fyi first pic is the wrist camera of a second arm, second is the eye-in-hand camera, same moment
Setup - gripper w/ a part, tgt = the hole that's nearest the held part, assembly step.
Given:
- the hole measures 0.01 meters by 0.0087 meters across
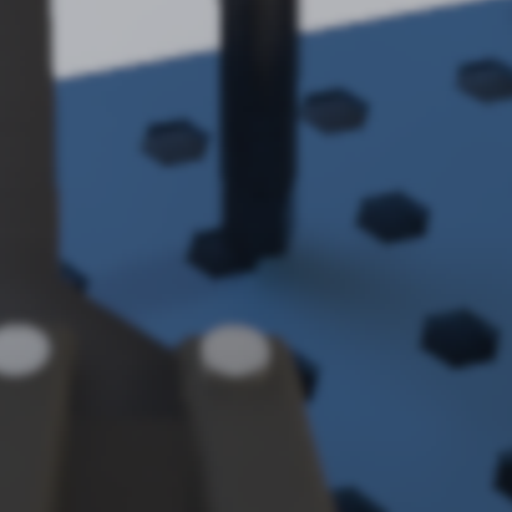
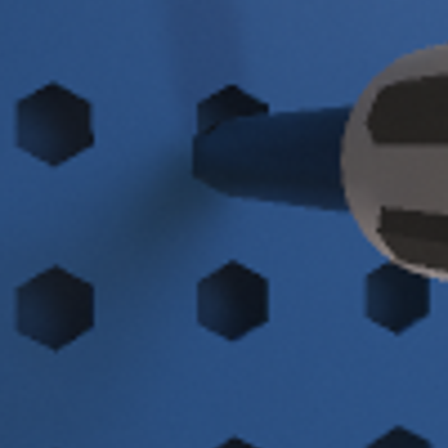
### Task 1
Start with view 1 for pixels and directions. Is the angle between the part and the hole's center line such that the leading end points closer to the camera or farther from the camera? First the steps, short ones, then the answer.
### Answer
Leading end at (258,240)
30 mm back along its center line: (259,34)
If it were straight, that would be at (263,41)
The difference has a component of 7.4 px farther from the camera
At about 5.7 px/mm, that's 7.4 / 5.7 = 1.3 mm
Its back end leans asin(1.3 / 30) = 2° that way, so its leading end points closer to the camera
Answer: closer
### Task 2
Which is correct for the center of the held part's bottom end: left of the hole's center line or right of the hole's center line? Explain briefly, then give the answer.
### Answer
Leading end at (258,240), hole at (223,251)
Gap along the axis ≈ 2.0 mm
Pushed straight in, it lands at (257,253)
Its miss has a component of 34.4 px right
Scale that way ≈ 8.47 px/mm
Offset = 34.4 / 8.47 = 4.1 mm
Answer: right
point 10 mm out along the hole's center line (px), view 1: (224,189)
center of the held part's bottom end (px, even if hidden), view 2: (224,156)
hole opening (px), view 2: (232,124)
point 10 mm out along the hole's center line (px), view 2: (247,123)
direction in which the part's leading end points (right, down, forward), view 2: [-0.37, -0.01, 0.93]
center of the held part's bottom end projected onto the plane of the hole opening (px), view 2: (221,156)
